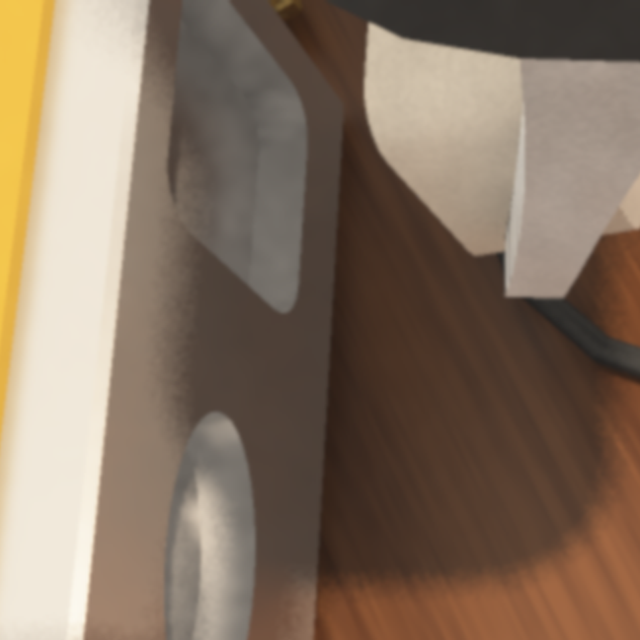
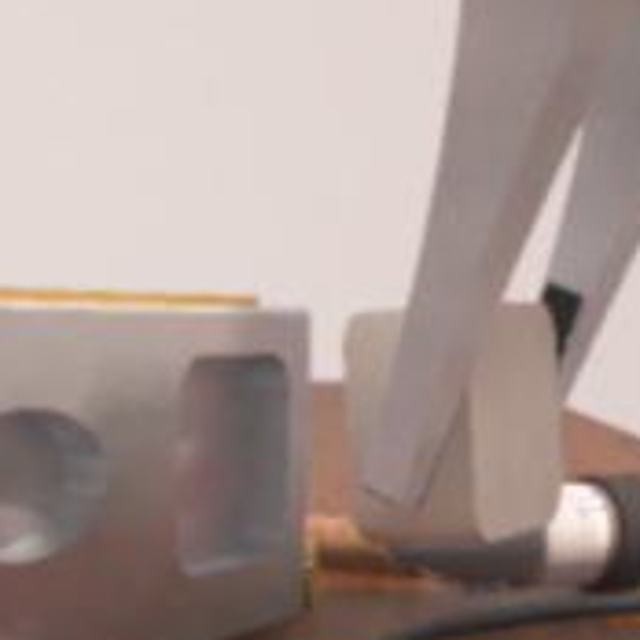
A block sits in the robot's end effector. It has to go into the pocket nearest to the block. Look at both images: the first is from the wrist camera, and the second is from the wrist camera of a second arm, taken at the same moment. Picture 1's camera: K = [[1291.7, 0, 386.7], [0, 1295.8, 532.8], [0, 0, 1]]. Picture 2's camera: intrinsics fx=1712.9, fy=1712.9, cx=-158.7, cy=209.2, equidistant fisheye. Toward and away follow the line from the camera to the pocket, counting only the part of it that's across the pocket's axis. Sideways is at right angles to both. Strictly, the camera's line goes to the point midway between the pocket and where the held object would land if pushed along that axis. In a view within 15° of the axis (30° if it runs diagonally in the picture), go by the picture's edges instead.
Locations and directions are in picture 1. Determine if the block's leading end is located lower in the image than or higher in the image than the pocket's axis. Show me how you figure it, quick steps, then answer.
Leading end at (437, 76), pocket at (245, 150)
Gap along the axis ≈ 30.4 mm
Pushed straight in, it lands at (216, 120)
Its miss has a component of 34.7 px up in the image
Scale that way ≈ 7.98 px/mm
Offset = 34.7 / 7.98 = 4.3 mm
Answer: Higher
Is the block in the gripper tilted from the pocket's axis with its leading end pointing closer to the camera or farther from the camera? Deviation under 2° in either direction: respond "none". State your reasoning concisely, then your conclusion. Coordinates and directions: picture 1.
Leading end at (437, 76)
10 mm back along its center line: (515, 58)
If it were straight, that would be at (517, 60)
The difference has a component of 1.6 px closer to the camera
At about 2.06 px/mm, that's 1.6 / 2.06 = 0.8 mm
Its rear end leans asin(0.8 / 10) = 5° that way, so its leading end points farther from the camera
Answer: Farther
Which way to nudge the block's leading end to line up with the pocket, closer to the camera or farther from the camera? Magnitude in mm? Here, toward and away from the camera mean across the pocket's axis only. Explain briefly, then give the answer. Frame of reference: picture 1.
Picture 1: leading end at (437, 76), pocket at (245, 150)
Picture 2: leading end at (399, 422), pocket at (236, 461)
Let g be the gap along the axis, d the offset away from picture 1's camera, and s the offset downward in picture 1
s ≈ -4.3 mm
In picture 1 it looks 24.6 mm out along the axis: 0.9 g + 0.43 d + 0.01 s = 24.6
In picture 2 it looks -7.7 mm across the axis (down is positive): 0.76 d + 0.65 s = -7.7
Solving: g = 30.5 mm, d = -6.5 mm
Answer: Farther, 6.5 mm
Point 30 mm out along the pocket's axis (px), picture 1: (455, 110)
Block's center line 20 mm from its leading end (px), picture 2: (513, 417)
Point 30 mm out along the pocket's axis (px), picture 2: (395, 471)
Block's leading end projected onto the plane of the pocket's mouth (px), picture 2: (236, 415)
